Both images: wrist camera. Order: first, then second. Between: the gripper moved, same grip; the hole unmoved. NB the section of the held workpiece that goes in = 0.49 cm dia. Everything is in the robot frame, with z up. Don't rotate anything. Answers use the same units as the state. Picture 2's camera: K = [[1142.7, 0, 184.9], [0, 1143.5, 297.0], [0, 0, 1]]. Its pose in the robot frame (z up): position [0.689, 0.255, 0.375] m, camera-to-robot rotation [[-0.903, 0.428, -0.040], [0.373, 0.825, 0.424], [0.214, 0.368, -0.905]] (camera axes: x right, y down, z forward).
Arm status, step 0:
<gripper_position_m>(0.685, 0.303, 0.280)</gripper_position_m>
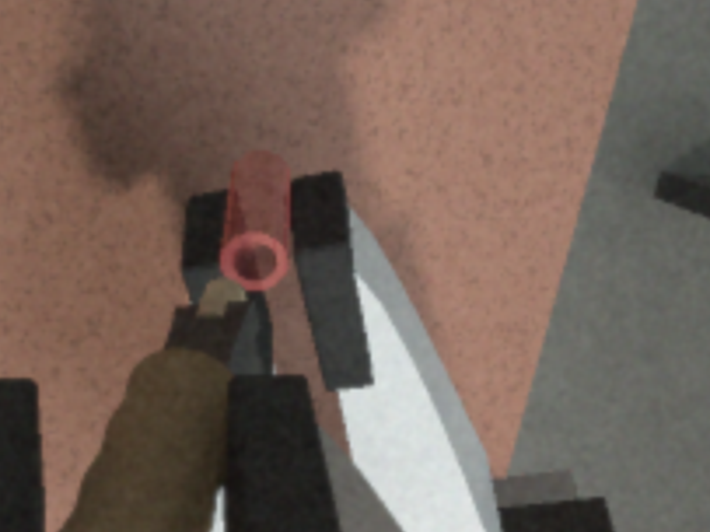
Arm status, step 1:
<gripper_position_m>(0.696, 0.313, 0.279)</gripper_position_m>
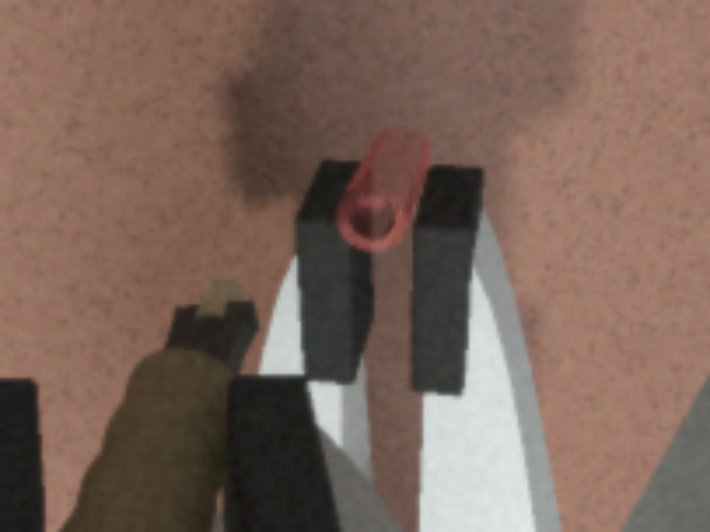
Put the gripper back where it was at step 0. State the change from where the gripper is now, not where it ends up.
(-0.011, -0.010, 0.001)
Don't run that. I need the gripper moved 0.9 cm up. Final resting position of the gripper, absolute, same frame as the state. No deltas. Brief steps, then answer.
Now at (0.696, 0.313, 0.279)
Move by (0.000, 0.000, 0.009)
x: 0.696 + 0.000 = 0.696
y: 0.313 + 0.000 = 0.313
z: 0.279 + 0.009 = 0.288
Answer: (0.696, 0.313, 0.288)
